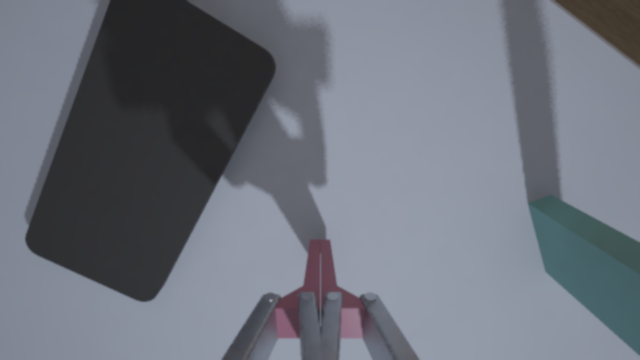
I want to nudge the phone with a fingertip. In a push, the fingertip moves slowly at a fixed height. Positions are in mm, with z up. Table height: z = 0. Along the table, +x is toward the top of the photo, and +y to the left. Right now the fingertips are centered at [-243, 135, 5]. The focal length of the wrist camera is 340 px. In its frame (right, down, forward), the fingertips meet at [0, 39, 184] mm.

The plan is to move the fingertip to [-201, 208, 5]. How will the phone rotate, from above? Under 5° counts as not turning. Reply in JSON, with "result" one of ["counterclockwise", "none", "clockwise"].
{"result": "none"}
